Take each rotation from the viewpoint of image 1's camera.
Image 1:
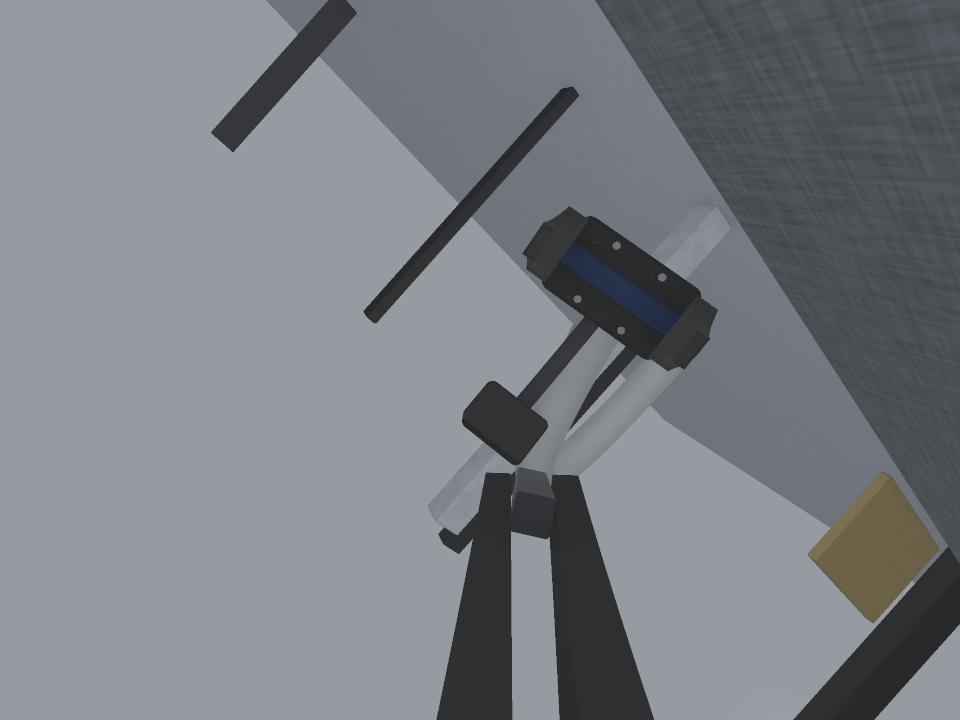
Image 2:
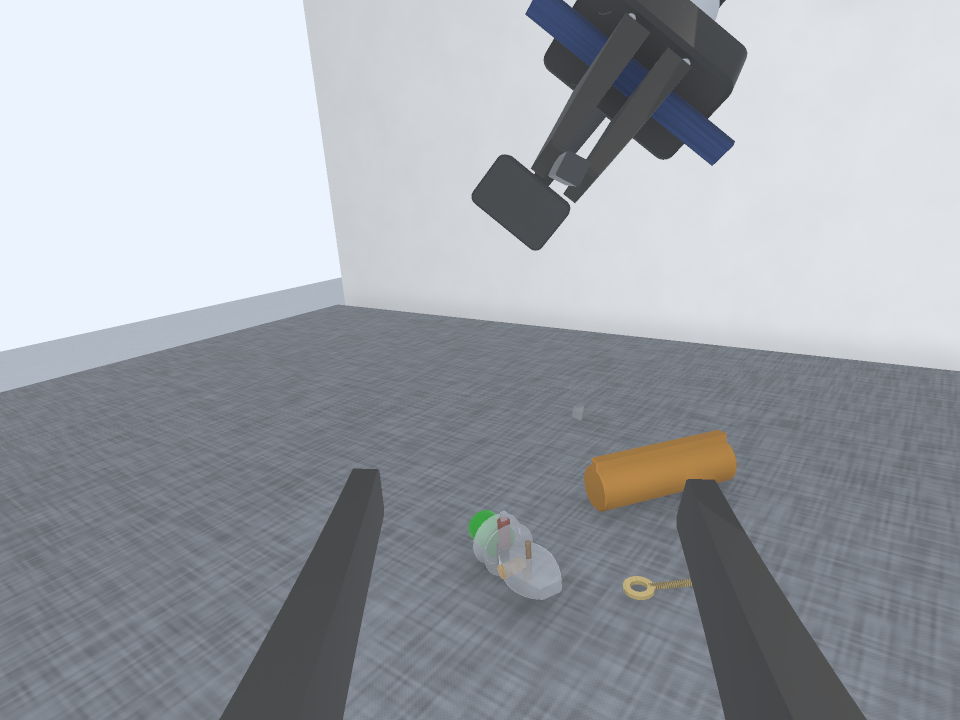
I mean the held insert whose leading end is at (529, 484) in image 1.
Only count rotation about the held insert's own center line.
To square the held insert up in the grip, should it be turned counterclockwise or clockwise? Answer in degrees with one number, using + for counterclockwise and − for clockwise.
10
